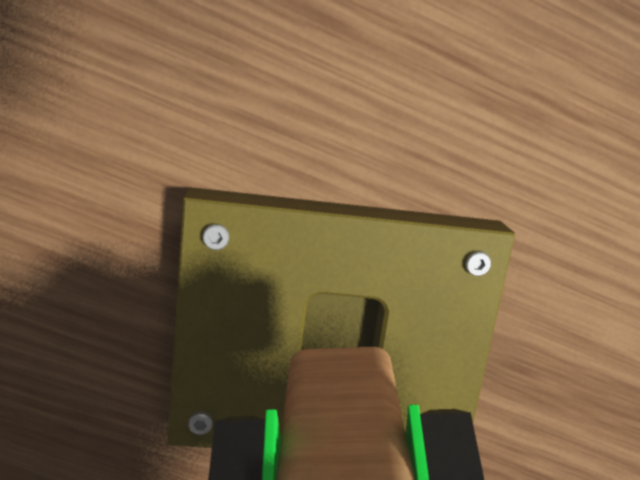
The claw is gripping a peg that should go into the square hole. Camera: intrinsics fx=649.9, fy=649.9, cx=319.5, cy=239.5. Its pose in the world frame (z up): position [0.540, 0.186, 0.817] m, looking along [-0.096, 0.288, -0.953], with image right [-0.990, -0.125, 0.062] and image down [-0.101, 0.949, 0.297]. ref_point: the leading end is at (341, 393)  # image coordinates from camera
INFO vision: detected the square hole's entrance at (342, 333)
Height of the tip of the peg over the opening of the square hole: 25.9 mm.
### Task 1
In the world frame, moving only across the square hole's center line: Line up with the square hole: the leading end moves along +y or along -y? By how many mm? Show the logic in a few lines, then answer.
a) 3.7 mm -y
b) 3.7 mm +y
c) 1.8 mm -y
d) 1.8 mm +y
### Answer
Move right ≈ 1.9 mm, along [-0.95, -0.31, 0.00]
Move to the far side ≈ 4.5 mm, along [-0.31, 0.95, 0.00]
y: 1.9 × -0.31 + 4.5 × 0.95 = 3.7 mm
Answer: b
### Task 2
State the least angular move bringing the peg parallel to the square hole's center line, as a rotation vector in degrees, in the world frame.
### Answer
[0, -4, 0]
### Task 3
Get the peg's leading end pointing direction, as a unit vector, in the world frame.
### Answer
[-0.07, 0.00, -1.00]
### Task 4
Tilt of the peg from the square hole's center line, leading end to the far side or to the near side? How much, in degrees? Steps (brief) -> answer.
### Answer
Leading end at (341, 393)
10 mm back along its center line: (343, 439)
If it were straight, that would be at (349, 439)
The difference has a component of 1.6 px to the near side
At about 7.6 px/mm, that's 1.6 / 7.6 = 0.2 mm
Its tail end leans asin(0.2 / 10) = 1° that way, so its leading end points to the far side
Answer: Far side, 1°
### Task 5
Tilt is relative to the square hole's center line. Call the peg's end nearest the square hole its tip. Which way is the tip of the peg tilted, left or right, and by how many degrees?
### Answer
Right, 4 degrees
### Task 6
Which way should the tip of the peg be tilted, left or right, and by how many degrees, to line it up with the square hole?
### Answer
Left, 4 degrees
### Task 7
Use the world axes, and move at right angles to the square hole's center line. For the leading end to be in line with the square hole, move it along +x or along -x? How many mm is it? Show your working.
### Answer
Move right ≈ 1.9 mm, along [-0.95, -0.31, 0.00]
Move to the far side ≈ 4.5 mm, along [-0.31, 0.95, 0.00]
x: 1.9 × -0.95 + 4.5 × -0.31 = -3.2 mm
Answer: -x, 3.2 mm
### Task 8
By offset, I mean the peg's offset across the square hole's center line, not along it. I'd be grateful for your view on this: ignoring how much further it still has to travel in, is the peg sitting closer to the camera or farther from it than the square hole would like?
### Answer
closer
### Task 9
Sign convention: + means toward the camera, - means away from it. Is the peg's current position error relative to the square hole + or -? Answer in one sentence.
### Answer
The error is +.
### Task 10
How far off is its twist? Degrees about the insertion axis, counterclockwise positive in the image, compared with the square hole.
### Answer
+10
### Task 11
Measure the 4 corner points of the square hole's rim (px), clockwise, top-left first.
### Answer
(308, 294), (387, 301), (375, 372), (299, 365)
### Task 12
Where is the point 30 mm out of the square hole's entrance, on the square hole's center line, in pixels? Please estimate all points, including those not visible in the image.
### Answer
(365, 439)
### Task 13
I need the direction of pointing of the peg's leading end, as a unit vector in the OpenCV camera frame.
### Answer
[0.01, -0.29, 0.96]
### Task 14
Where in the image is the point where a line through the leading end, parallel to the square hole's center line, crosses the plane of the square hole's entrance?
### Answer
(326, 311)
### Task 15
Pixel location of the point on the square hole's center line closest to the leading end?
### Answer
(361, 420)
